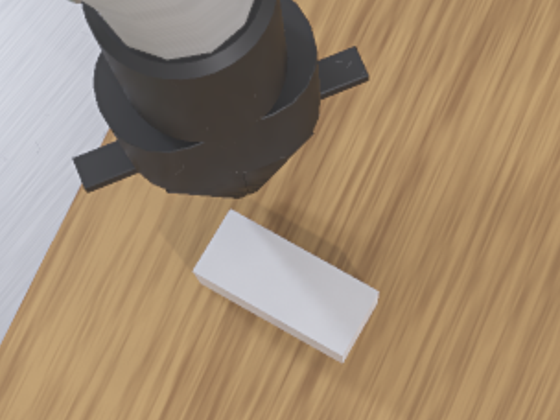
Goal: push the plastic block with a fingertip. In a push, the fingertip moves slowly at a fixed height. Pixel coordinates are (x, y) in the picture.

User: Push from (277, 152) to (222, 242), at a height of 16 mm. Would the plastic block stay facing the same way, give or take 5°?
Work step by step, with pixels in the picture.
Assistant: In the picture, it goes mostly down.
The center of mass is at (287, 287).
The push's line passes left of the center of mass.
Pushing down, left of the center of mass, turns it counterclockwise.
Answer: No.
